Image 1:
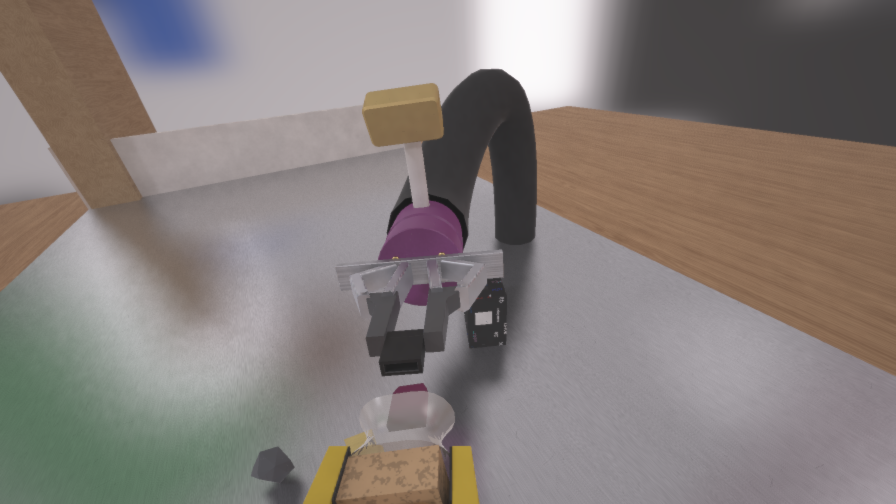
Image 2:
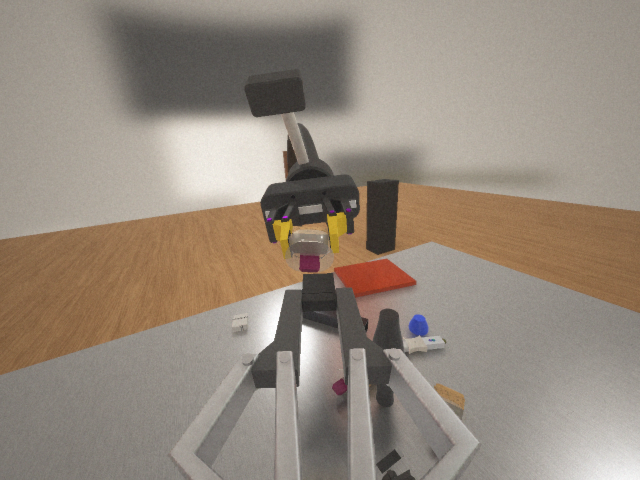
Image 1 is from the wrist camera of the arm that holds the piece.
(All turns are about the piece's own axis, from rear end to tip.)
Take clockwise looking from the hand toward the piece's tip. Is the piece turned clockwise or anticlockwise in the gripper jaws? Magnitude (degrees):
anticlockwise, 10°
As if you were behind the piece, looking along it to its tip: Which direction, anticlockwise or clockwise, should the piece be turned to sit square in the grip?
clockwise
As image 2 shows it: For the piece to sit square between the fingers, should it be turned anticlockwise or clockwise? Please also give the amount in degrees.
anticlockwise, 10°
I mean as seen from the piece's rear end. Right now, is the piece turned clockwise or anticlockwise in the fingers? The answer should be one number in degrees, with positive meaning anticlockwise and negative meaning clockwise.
10
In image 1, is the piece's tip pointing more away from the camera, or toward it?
away
